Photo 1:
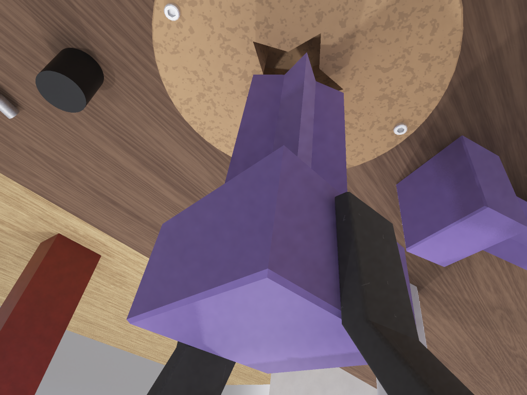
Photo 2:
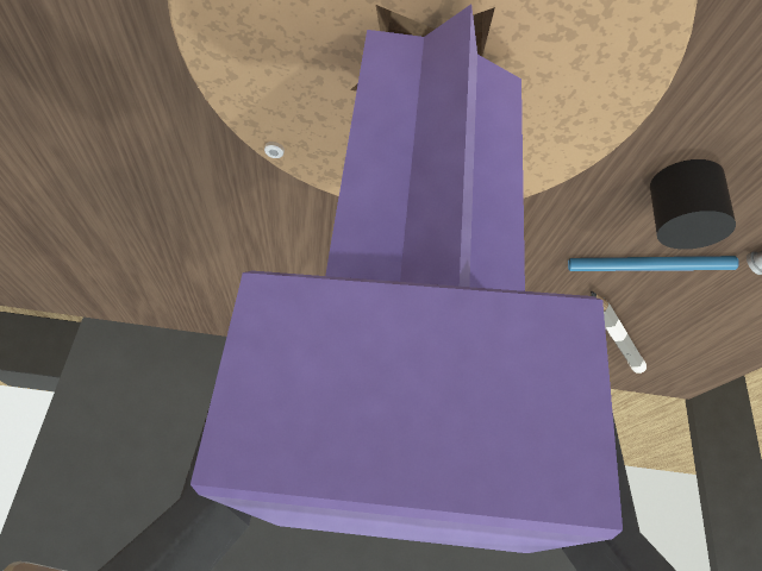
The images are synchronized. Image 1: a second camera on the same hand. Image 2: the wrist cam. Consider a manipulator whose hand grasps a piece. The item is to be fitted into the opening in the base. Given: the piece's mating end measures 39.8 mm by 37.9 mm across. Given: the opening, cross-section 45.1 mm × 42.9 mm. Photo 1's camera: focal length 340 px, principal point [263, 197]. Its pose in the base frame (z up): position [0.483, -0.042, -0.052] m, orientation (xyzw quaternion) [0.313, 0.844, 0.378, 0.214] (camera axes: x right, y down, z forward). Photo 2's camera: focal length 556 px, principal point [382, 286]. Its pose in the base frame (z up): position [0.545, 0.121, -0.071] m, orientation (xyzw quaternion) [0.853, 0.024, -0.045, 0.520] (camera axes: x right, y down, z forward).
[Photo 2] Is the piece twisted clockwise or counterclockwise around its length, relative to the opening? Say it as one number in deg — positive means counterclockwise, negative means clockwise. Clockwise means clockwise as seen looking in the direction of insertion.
17

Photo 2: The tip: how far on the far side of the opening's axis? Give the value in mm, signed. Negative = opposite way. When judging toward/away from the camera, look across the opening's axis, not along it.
-4.7

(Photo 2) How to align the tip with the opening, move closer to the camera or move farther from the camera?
Farther
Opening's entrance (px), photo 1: [291, 79]
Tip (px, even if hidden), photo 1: [295, 94]
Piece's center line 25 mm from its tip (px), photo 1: [291, 131]
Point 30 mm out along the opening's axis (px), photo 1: [286, 122]
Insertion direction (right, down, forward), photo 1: [0.13, -0.77, 0.62]
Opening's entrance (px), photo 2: [432, 71]
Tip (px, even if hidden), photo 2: [437, 71]
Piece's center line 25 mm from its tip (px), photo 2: [431, 148]
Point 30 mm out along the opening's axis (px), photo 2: [424, 160]
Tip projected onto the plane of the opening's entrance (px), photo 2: [438, 57]
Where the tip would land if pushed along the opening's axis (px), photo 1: [296, 88]

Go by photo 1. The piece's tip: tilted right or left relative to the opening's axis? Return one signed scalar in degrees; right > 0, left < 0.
0

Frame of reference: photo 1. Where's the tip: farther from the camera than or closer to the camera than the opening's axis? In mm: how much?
4.1 mm farther

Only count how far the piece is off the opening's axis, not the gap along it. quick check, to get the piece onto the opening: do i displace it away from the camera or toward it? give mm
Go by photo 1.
toward the camera, 4.1 mm
